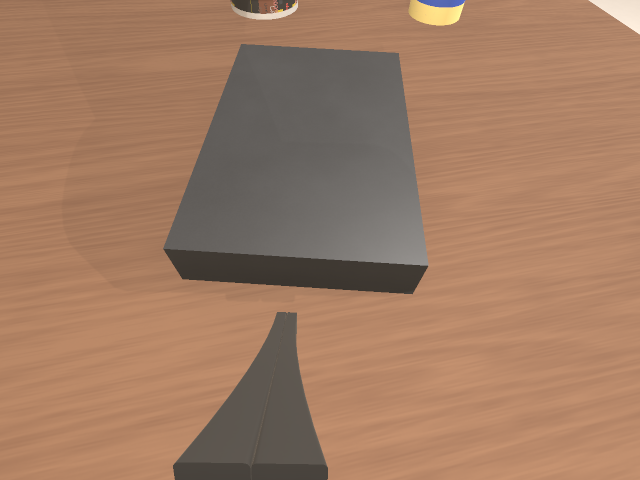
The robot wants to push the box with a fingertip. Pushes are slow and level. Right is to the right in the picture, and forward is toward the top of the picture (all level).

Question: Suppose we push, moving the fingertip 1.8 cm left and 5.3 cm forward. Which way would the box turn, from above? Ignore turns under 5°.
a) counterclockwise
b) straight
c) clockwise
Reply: c

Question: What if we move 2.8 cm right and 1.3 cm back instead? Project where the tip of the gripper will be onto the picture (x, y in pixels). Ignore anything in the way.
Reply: (362, 355)

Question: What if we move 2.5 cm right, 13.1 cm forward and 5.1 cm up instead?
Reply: (347, 24)

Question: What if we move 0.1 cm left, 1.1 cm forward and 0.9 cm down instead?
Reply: (287, 304)

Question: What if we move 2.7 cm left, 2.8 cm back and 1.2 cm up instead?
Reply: (195, 390)

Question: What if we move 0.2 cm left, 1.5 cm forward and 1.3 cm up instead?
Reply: (282, 270)
